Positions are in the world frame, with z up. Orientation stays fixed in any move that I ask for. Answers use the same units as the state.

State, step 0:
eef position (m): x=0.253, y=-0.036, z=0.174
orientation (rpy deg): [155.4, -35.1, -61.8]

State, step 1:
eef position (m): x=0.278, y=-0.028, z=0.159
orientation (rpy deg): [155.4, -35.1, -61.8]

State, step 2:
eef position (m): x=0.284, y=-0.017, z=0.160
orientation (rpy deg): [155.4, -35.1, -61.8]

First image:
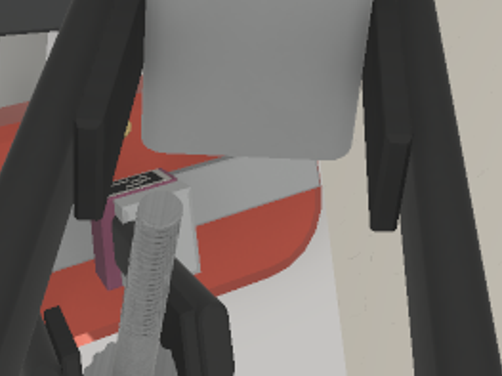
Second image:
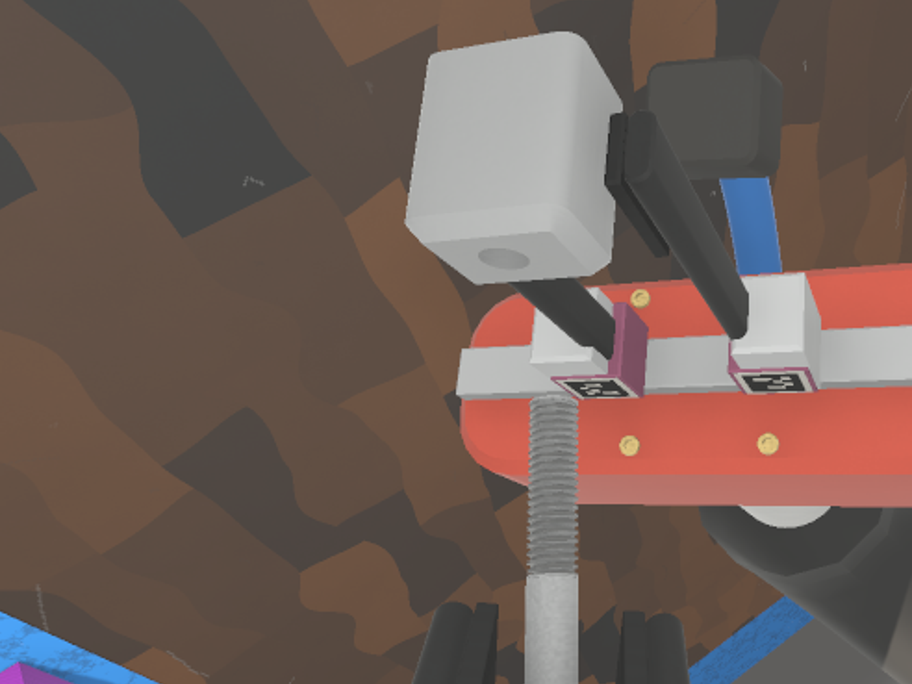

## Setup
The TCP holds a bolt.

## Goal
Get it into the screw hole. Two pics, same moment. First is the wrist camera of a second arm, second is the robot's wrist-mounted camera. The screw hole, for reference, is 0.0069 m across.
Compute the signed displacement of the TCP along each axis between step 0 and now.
x=0.031, y=0.019, z=-0.014
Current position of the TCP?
x=0.284, y=-0.017, z=0.160
